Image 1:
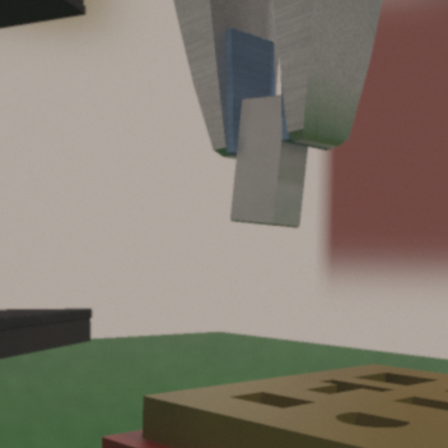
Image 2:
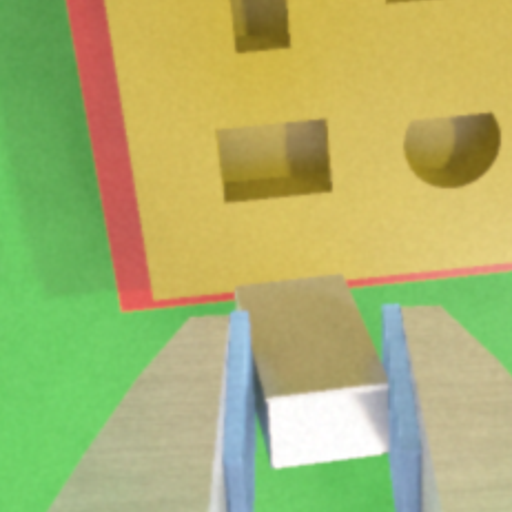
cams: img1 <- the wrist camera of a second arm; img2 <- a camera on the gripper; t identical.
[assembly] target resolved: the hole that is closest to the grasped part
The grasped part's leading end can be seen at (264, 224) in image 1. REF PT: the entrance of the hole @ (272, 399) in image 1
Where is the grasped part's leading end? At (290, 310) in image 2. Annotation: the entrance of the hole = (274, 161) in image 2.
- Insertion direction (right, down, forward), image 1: [-0.03, 1.00, -0.02]
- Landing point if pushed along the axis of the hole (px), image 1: (260, 401)
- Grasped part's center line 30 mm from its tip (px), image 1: (277, 102)
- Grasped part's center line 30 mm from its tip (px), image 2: (329, 425)
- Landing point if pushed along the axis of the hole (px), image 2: (275, 184)
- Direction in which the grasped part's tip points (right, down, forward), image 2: [-0.17, -0.51, 0.84]
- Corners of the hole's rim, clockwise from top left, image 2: (215, 129), (326, 118), (332, 192), (224, 203)
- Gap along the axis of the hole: 4.3 cm
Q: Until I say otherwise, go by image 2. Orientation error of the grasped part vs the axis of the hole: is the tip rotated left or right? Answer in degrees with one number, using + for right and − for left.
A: -6
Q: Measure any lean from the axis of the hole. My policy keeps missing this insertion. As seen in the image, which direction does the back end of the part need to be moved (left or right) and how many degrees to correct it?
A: Left, 6 degrees
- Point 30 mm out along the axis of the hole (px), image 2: (284, 241)
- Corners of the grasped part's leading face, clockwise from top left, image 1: (229, 221), (272, 225), (299, 228), (256, 224)
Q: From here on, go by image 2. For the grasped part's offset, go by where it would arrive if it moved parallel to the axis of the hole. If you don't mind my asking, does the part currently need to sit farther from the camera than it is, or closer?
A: closer
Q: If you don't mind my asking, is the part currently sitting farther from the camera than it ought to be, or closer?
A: farther
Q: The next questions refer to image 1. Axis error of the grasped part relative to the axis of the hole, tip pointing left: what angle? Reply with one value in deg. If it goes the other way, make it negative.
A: 5
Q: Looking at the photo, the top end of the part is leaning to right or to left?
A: right
